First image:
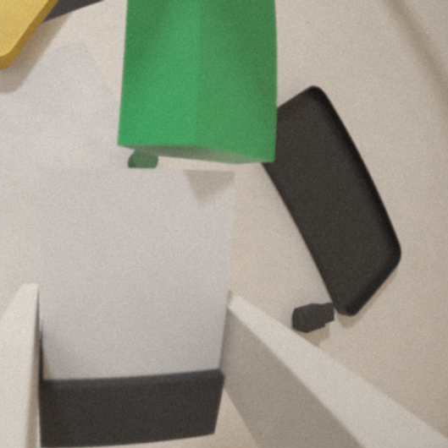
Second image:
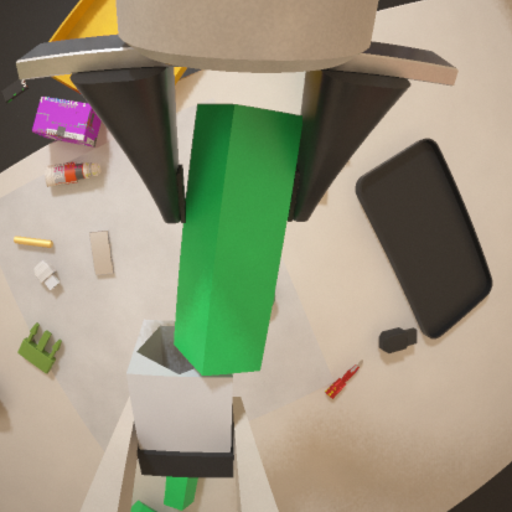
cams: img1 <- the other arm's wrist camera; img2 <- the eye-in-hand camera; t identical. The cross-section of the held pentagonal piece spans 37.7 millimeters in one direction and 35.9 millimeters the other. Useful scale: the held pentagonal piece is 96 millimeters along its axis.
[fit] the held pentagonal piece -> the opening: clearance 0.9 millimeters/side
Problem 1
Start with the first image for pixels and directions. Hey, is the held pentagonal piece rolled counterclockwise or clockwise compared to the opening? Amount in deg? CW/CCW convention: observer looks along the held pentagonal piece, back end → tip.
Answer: Clockwise, 22 deg
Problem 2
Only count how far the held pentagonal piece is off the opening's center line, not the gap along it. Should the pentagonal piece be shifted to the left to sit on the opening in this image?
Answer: Yes
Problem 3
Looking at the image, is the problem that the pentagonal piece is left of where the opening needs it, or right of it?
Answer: It's right of it.
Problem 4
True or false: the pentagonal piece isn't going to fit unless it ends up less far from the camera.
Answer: False
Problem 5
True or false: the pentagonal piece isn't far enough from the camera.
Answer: True
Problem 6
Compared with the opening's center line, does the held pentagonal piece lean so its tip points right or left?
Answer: Left
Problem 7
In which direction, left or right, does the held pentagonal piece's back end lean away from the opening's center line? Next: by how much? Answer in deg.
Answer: Right, 5 deg
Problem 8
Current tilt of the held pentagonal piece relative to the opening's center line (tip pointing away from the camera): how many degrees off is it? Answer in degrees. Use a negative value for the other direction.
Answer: -2
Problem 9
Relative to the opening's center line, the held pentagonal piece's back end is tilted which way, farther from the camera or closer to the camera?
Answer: Farther
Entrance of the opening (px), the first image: (123, 169)
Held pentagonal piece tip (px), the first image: (195, 154)
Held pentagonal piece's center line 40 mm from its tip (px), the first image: (201, 8)
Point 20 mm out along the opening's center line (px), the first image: (122, 95)
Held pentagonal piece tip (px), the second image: (220, 350)
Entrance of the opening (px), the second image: (182, 345)
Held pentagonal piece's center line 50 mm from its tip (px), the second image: (235, 236)
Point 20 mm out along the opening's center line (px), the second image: (181, 306)
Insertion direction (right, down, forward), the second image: [-0.05, 0.97, 0.23]
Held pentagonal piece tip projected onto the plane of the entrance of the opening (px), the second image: (220, 358)
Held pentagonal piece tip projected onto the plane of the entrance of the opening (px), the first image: (195, 170)
